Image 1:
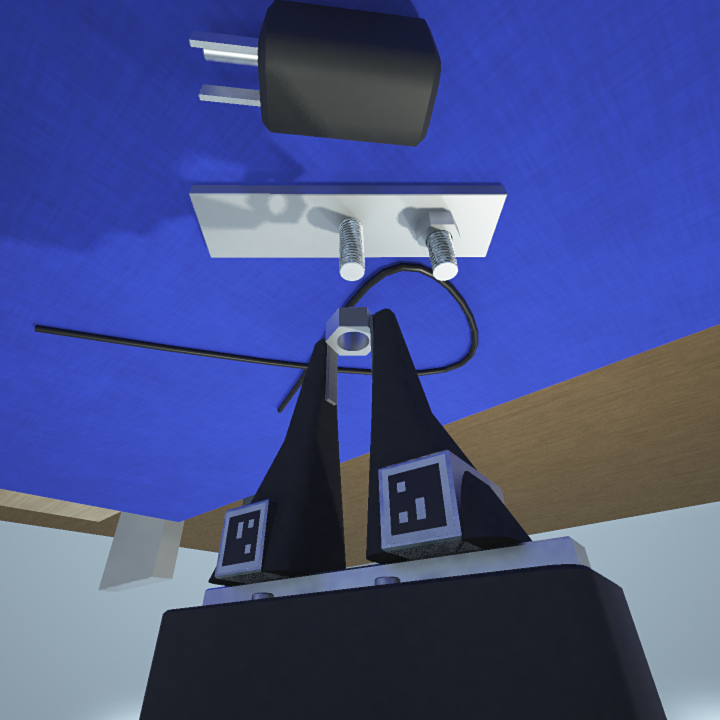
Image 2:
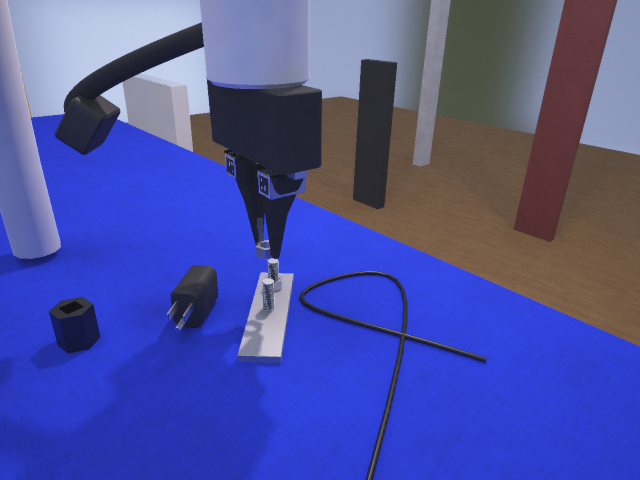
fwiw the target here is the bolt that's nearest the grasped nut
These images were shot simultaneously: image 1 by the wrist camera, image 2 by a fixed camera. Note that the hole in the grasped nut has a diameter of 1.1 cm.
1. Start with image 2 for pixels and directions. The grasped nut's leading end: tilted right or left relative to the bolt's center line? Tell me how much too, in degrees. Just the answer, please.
0 degrees
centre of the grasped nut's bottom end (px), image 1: (352,322)
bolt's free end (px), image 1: (352,272)
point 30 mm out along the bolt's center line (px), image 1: (353,334)
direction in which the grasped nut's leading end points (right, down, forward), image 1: [-0.02, -0.81, 0.58]
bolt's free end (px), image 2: (268,281)
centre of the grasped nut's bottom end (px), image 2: (266,254)
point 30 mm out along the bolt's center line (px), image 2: (267,248)
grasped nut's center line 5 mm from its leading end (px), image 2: (266,248)
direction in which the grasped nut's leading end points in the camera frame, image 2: [-0.02, 0.90, 0.44]
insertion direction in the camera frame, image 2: [-0.02, 0.90, 0.44]
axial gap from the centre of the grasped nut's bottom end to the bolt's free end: 25 mm
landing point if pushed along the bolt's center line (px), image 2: (267,281)
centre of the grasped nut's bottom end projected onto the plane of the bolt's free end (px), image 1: (351,271)
